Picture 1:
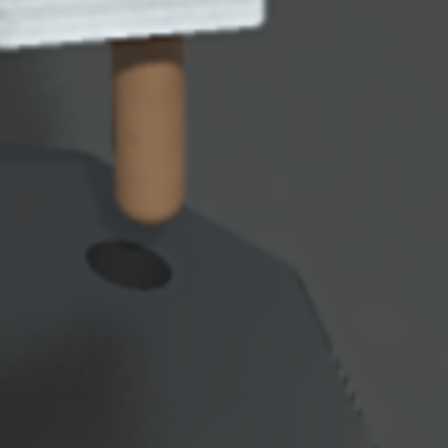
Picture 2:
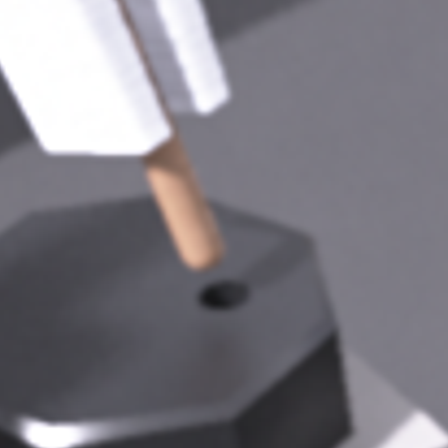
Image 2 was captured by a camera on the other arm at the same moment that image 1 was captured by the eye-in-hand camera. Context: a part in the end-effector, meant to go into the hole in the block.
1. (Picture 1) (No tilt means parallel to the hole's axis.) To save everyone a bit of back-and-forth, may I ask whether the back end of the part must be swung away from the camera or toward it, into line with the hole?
Away

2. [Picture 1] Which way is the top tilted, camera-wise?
Toward the camera.

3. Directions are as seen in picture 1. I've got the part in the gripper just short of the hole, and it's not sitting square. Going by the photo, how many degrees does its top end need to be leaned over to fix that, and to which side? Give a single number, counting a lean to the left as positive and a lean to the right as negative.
-15°

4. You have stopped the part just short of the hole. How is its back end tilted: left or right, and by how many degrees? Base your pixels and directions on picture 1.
Left, 15°

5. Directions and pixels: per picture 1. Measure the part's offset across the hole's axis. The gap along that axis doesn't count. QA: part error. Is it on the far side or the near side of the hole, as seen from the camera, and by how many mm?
Near side, 1 mm
